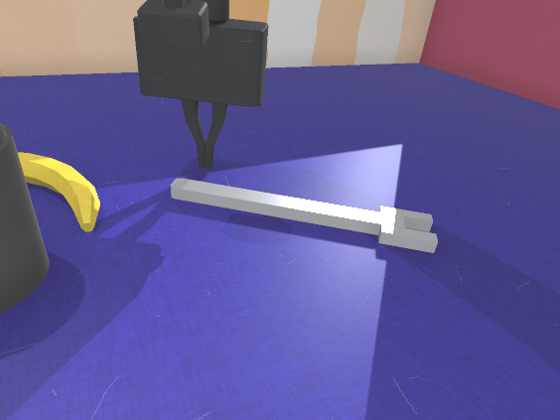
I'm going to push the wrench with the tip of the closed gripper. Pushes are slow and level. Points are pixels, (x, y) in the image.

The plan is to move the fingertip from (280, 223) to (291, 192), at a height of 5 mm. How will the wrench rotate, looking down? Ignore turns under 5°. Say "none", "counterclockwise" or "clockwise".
clockwise
